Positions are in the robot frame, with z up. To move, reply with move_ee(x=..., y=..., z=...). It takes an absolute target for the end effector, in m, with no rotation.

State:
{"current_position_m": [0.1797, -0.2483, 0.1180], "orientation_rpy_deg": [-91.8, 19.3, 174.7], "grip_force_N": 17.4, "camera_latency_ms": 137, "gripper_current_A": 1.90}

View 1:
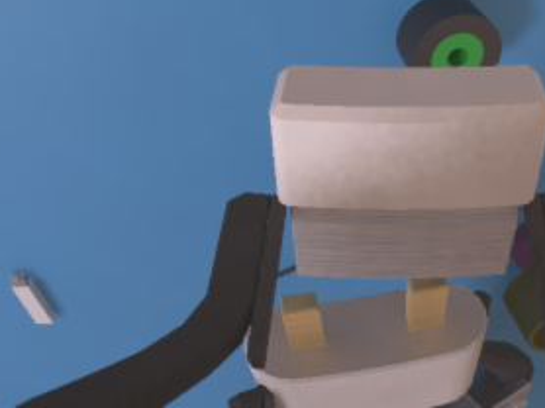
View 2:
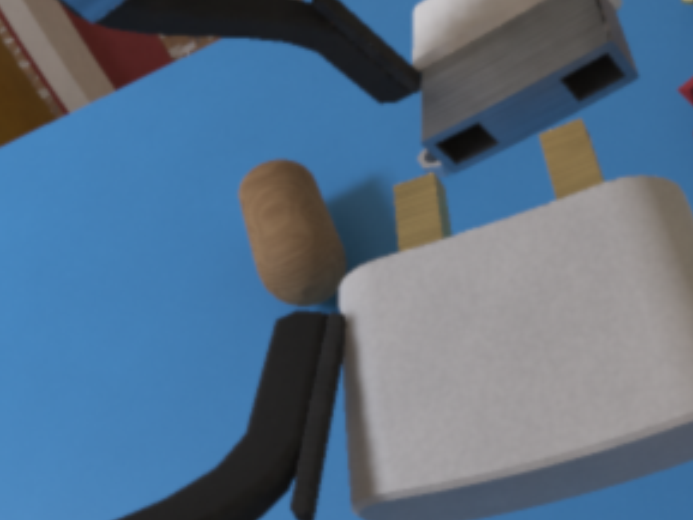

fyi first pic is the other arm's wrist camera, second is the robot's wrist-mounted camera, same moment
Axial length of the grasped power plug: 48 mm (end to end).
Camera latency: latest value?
137 ms
